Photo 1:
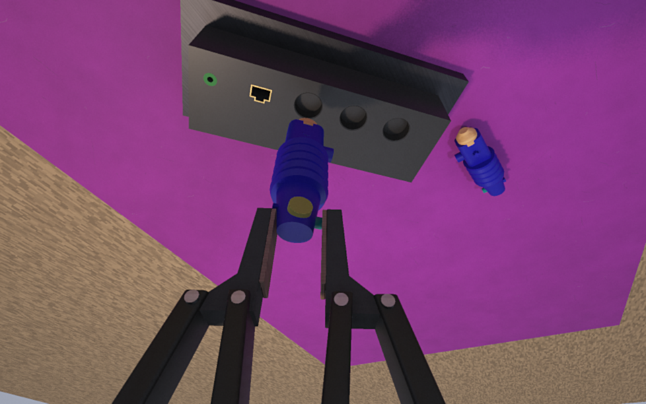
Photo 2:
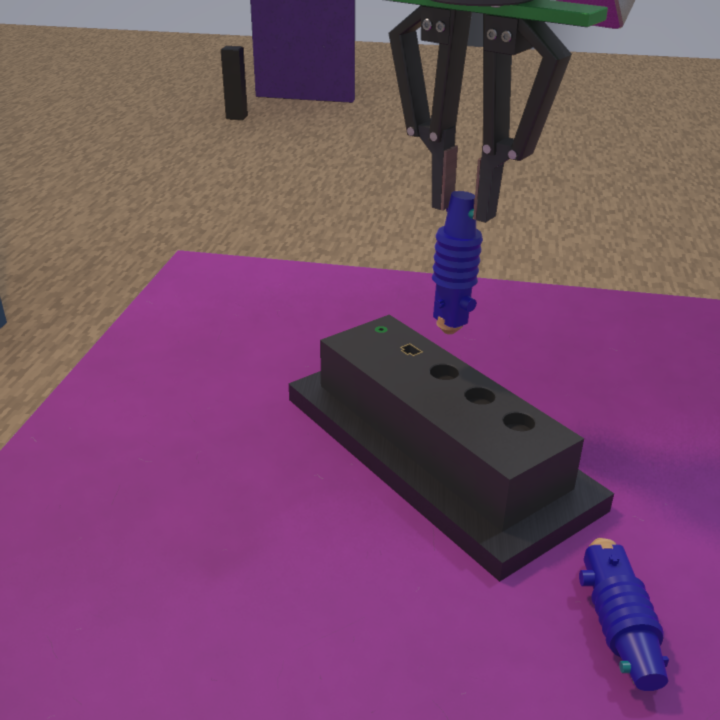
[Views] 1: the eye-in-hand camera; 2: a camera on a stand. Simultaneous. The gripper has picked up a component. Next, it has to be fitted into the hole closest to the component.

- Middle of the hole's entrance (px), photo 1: [308, 106]
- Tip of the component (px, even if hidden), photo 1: [305, 126]
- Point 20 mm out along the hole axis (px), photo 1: [306, 121]
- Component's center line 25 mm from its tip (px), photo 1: [303, 148]
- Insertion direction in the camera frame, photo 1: [0.02, -0.70, 0.71]
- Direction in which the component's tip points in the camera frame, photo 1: [0.01, -0.67, 0.74]
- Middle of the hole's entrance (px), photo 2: [444, 371]
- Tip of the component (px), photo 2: [449, 331]
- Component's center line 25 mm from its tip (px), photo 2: [453, 295]
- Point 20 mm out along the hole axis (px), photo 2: [446, 344]
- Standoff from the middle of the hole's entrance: 28.4 mm
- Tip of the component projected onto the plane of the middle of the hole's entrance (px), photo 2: [446, 370]
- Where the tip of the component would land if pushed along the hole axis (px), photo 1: [308, 103]
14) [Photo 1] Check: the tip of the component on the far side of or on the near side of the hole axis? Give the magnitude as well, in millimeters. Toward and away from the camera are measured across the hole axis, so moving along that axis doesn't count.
2.0 mm to the near side
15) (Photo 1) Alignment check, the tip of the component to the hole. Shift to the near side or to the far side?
Far side
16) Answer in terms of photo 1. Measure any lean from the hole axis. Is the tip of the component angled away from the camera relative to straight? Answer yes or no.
yes
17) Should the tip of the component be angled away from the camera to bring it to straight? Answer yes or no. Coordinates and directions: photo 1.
no
